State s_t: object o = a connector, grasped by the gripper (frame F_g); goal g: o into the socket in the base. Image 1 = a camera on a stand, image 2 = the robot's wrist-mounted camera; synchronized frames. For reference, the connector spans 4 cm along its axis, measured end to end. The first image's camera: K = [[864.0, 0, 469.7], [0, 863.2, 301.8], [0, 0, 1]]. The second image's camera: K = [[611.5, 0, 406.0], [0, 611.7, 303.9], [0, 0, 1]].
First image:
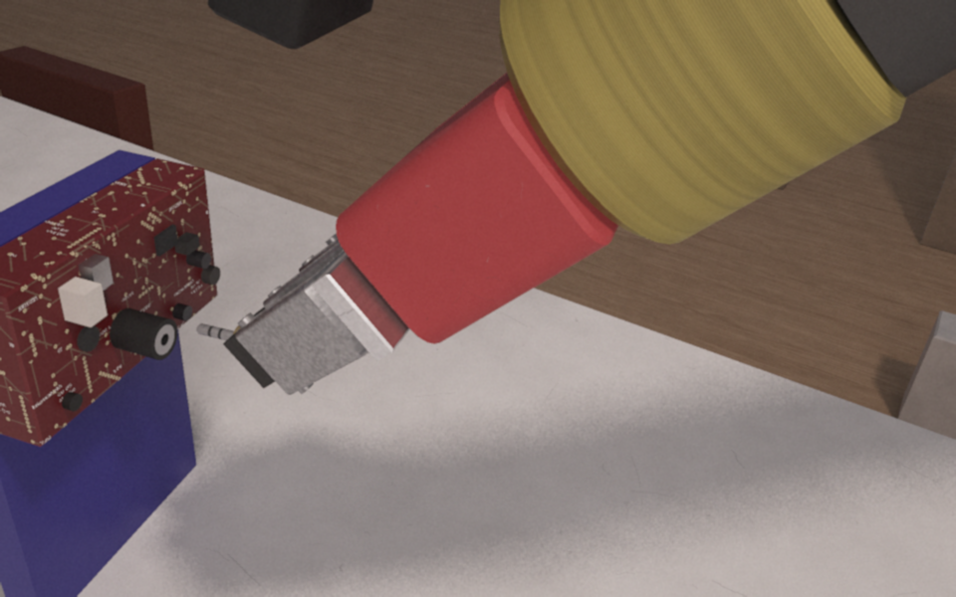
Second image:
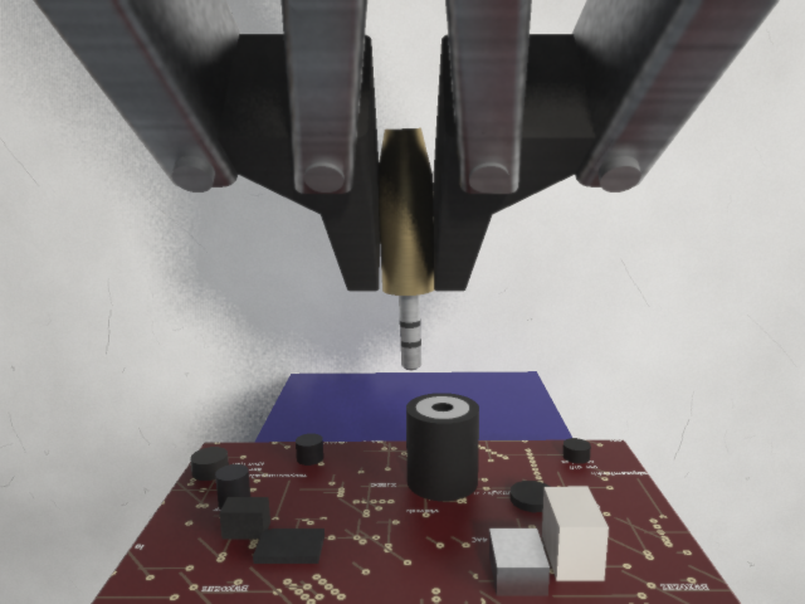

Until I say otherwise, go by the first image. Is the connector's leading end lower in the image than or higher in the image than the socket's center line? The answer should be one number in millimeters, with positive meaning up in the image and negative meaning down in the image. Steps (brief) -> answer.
Tip at (198, 328), socket at (164, 339)
Gap along the axis ≈ 9.0 mm
Pushed straight in, it lands at (174, 321)
Its miss has a component of 19.9 px up in the image
Scale that way ≈ 3.23 px/mm
Offset = 19.9 / 3.23 = 6.2 mm
So: 6.2
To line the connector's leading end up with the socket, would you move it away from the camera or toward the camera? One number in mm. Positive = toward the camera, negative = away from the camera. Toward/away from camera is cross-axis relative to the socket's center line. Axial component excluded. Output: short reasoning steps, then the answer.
The first image: tip at (198, 328), socket at (164, 339)
The second image: tip at (411, 367), socket at (442, 407)
Let g be the gap along the axis, d the offset away from the first image's camera, and s the offset downward in the first image
s ≈ -6.2 mm
In the first image it looks 8.6 mm out along the axis: 0.85 g + 0.53 d + 0.01 s = 8.6
In the second image it looks -5.3 mm across the axis (right is positive): -0.79 d + 0.61 s = -5.3
Solving: g = 9.0 mm, d = 1.9 mm
So: 1.9
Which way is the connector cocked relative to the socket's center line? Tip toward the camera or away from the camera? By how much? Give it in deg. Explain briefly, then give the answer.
Tip at (198, 328)
10 mm back along its center line: (227, 335)
If it were straight, that would be at (227, 336)
The difference has a component of 0.0 px away from the camera
At about 1.6 px/mm, that's 0.0 / 1.6 = 0.0 mm
Its tail end leans asin(0.0 / 10) = 0° that way
So: 0°
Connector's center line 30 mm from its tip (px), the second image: (405, 191)
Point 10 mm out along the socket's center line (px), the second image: (442, 355)
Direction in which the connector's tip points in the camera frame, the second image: [0.04, 0.96, 0.28]
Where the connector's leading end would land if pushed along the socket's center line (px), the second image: (412, 415)
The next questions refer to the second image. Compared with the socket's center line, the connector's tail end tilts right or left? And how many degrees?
Left, 1°
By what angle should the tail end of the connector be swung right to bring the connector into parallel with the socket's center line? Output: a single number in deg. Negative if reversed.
1
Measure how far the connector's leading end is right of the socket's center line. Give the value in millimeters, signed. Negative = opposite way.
-5.4
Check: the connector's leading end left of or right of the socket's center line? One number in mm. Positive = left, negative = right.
5.4
